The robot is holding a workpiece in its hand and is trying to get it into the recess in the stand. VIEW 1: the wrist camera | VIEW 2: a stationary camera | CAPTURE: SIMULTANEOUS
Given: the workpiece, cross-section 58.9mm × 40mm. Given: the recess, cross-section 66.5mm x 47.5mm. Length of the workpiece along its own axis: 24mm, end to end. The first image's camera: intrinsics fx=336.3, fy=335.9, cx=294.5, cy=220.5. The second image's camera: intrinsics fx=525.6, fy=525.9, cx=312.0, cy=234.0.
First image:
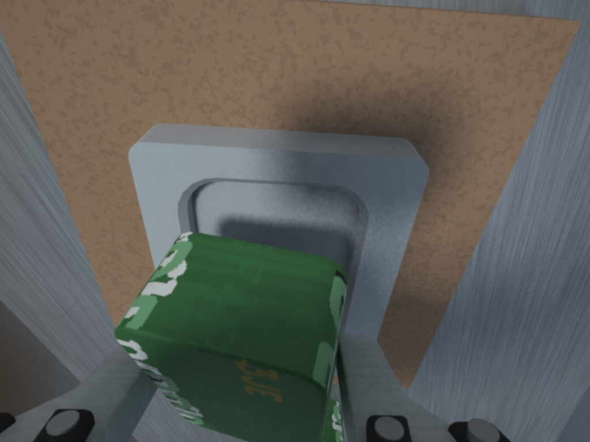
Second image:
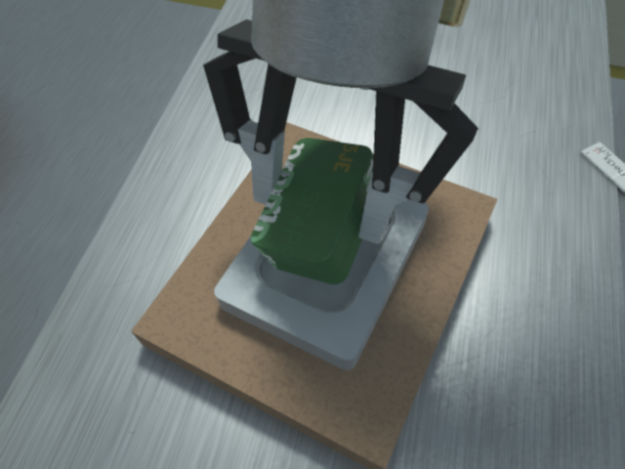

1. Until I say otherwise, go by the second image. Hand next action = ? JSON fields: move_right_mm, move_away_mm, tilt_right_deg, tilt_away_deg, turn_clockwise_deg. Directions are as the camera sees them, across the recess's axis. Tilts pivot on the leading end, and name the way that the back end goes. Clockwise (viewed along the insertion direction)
{"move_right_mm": -0.7, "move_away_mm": -1.7, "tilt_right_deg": 17, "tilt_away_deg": 3, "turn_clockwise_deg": 4}
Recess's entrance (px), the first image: (271, 281)
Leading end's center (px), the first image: (267, 313)
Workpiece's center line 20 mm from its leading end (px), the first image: (241, 388)
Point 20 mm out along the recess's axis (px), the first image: (266, 336)
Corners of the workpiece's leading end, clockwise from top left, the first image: (175, 228), (347, 260), (332, 373), (221, 344)
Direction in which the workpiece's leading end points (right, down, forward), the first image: [0.26, -0.68, 0.68]
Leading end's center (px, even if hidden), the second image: (328, 221)
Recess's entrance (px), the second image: (326, 240)
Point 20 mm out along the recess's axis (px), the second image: (326, 217)
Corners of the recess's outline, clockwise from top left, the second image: (315, 176), (397, 208), (340, 316), (251, 274)
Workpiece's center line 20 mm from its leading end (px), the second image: (314, 200)
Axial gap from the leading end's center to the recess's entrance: 14.1 mm
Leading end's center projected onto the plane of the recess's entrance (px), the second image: (328, 237)
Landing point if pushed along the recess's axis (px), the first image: (271, 277)
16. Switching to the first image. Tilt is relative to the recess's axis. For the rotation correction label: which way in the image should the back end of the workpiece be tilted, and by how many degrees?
Right, 13°
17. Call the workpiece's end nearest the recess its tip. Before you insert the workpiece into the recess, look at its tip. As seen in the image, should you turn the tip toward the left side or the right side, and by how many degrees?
The left side, 13 degrees
